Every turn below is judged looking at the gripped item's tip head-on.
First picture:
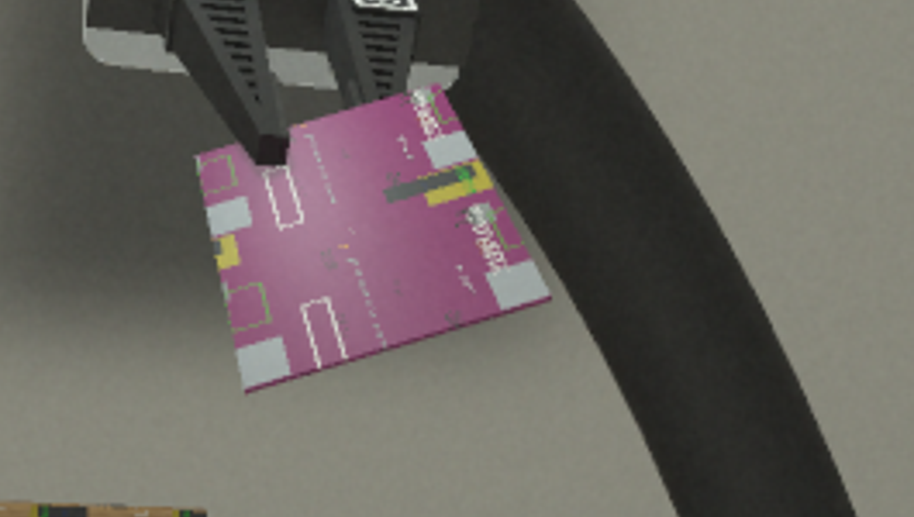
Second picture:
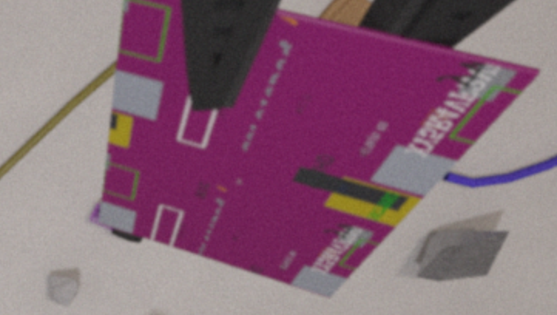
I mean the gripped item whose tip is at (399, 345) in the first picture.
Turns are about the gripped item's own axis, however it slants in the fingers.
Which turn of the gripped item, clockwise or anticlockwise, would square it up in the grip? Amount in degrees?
Clockwise, 23.9°
